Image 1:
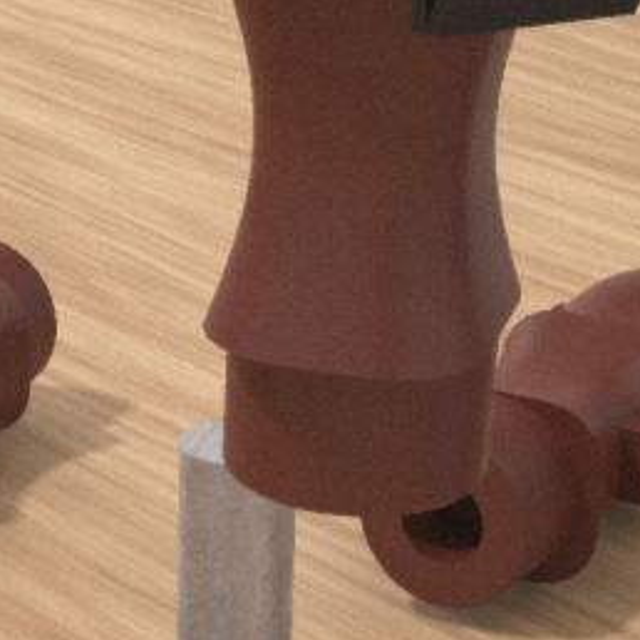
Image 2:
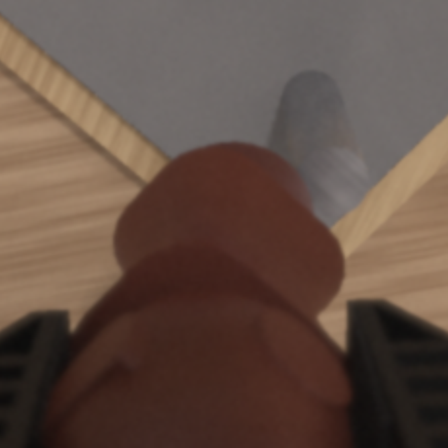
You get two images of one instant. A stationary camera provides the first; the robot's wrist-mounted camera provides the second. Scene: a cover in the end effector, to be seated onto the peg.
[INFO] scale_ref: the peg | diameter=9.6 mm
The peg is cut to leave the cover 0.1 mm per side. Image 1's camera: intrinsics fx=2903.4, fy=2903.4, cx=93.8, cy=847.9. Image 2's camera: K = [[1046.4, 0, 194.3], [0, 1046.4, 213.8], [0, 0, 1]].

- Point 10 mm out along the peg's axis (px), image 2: (338, 211)
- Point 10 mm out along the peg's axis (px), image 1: (240, 322)
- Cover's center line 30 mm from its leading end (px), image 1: (380, 76)
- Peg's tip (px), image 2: (331, 182)
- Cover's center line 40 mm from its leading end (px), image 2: (212, 378)
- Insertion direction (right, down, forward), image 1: [0.00, 0.87, 0.49]
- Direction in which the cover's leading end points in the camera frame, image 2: [0.08, -0.37, 0.92]
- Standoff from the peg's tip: 2.3 mm
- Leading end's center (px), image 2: (233, 216)
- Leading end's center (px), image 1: (353, 461)
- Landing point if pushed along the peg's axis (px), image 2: (233, 209)
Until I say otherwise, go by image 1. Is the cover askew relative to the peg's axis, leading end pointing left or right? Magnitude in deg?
Left, 1°
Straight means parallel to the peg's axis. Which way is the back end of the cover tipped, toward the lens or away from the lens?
Toward the lens
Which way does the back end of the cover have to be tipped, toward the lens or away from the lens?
Away from the lens
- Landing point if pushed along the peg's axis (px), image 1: (352, 489)
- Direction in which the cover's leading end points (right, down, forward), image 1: [-0.01, 0.85, 0.53]
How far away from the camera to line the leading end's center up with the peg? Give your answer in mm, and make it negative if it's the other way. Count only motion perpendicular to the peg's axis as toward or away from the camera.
9.4
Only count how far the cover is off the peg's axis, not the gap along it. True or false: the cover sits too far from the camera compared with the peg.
False
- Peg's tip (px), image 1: (238, 442)
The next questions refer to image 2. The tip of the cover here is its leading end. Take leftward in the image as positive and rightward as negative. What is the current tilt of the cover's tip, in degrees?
-3°
